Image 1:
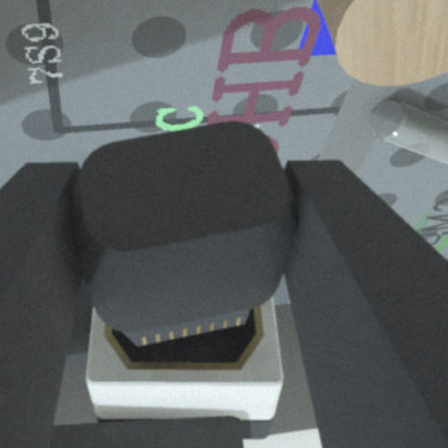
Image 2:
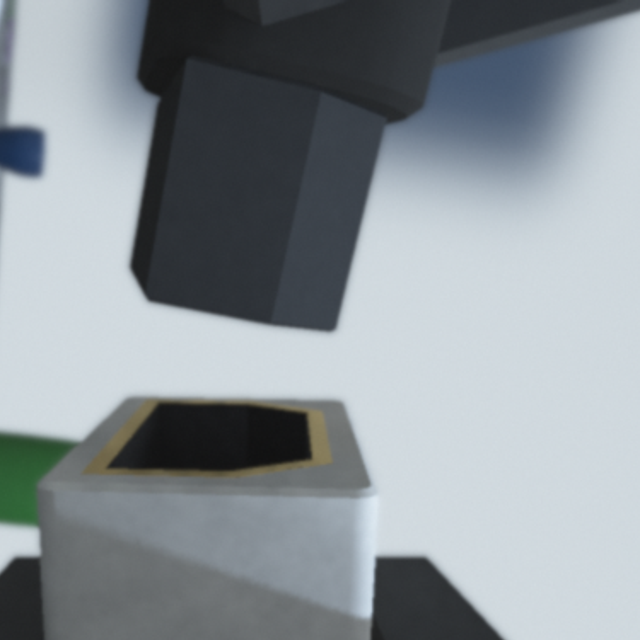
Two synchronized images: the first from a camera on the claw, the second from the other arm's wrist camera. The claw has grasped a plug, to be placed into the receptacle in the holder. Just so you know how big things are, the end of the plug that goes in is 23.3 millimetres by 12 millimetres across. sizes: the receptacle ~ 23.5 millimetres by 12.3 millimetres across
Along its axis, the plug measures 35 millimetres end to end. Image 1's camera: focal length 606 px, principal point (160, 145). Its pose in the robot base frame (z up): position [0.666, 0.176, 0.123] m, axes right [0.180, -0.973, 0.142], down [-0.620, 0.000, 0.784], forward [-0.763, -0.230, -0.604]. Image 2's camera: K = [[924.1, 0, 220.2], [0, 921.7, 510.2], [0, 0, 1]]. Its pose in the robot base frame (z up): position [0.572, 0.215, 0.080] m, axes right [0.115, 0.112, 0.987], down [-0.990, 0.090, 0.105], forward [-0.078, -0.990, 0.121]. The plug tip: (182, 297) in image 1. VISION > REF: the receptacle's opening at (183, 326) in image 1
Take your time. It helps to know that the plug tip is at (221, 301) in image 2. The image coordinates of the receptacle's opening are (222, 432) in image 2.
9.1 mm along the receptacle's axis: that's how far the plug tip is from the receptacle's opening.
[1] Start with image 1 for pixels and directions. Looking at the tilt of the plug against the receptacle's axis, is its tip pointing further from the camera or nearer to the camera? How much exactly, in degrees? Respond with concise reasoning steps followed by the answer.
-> Tip at (182, 297)
30 mm back along its center line: (182, 204)
If it were straight, that would be at (181, 163)
The difference has a component of 38.1 px nearer to the camera
At about 6.54 px/mm, that's 38.1 / 6.54 = 5.8 mm
Its rear end leans asin(5.8 / 30) = 11° that way, so its tip points further from the camera
Final answer: further, 11 deg
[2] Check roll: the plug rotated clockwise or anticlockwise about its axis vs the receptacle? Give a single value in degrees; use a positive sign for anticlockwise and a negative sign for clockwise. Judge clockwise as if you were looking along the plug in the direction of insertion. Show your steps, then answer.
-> Across its tip, its midline runs from (108, 312) to (256, 282)
Matched to the receptacle, that would run from (107, 297) to (258, 297)
So it's rolled about 12° anticlockwise
Final answer: 12
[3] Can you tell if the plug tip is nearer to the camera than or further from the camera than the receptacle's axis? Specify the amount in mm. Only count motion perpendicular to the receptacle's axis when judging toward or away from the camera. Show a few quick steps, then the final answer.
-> Image 1: tip at (182, 297), receptacle at (183, 326)
Image 2: tip at (221, 301), receptacle at (222, 432)
Let g be the gap along the axis, d the offset away from image 1's camera, and s the offset to the right in image 1
s ≈ -0.1 mm
In image 1 it looks 4.4 mm out along the axis: 0.47 g + 0.88 d = 4.4
In image 2 it looks 8.9 mm out along the axis: 0.98 g + 0.01 d + 0.2 s = 8.9
Solving: g = 9.1 mm, d = 0.1 mm
Final answer: further, 0.1 mm
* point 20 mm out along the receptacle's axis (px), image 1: (182, 256)
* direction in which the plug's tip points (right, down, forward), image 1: [0.03, 0.55, 0.83]
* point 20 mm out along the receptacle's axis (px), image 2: (225, 127)
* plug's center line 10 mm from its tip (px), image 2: (253, 146)
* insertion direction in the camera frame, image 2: [-0.01, 0.96, 0.28]
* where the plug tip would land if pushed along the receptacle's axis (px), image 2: (221, 432)
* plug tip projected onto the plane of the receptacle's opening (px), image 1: (183, 326)
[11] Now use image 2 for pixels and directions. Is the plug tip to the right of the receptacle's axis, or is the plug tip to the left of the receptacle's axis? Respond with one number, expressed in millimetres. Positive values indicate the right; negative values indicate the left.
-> -0.1
